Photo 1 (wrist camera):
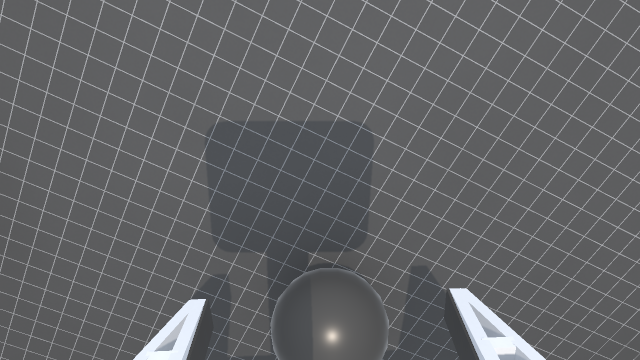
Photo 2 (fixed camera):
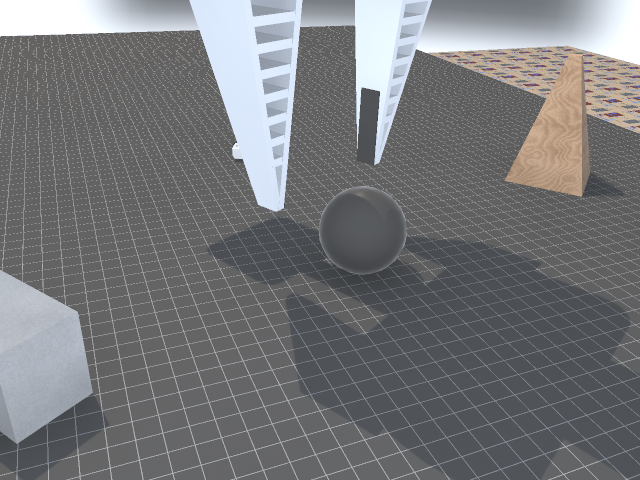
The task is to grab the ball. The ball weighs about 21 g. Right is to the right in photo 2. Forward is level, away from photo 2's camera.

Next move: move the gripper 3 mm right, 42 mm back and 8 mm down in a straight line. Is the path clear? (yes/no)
no
